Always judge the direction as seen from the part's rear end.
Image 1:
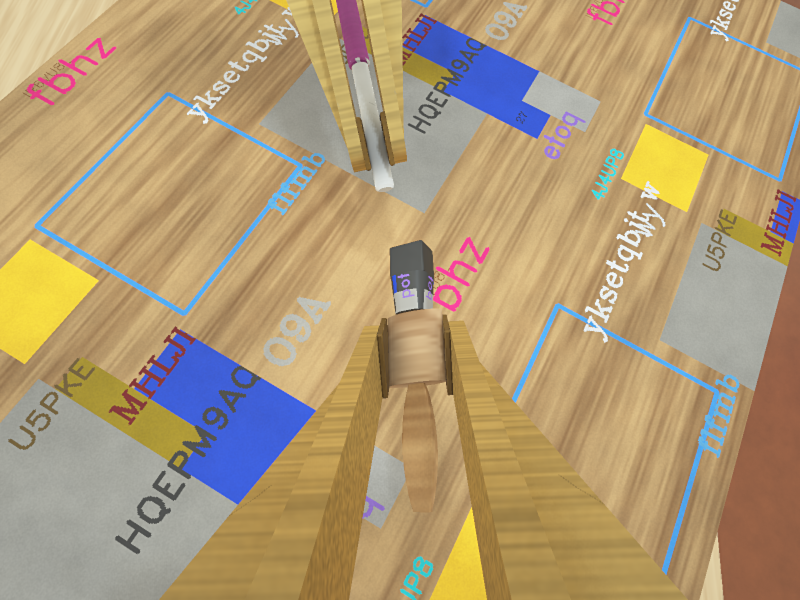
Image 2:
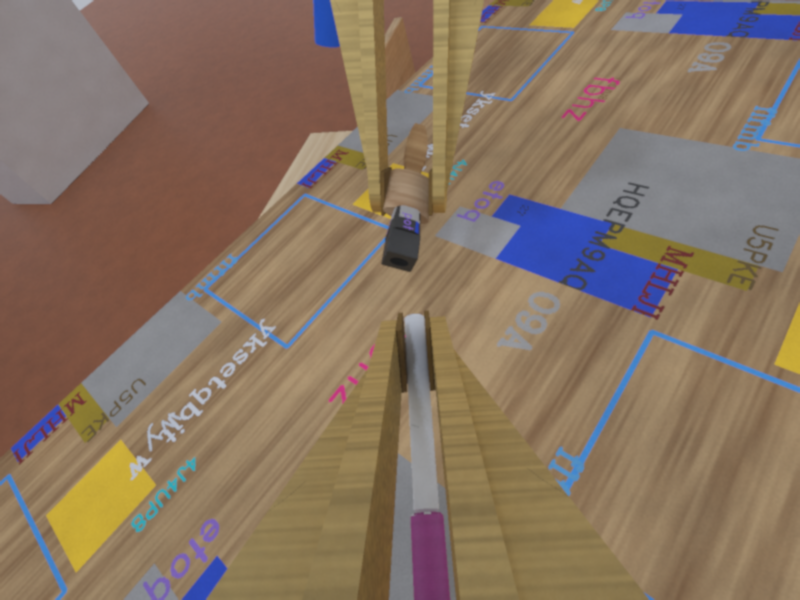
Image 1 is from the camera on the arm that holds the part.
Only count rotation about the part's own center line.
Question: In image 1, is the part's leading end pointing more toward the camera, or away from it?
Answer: away
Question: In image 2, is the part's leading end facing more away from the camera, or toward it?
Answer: toward
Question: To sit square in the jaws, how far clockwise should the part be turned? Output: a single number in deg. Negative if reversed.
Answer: 22
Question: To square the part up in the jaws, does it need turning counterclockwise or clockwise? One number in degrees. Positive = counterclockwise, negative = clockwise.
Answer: -22
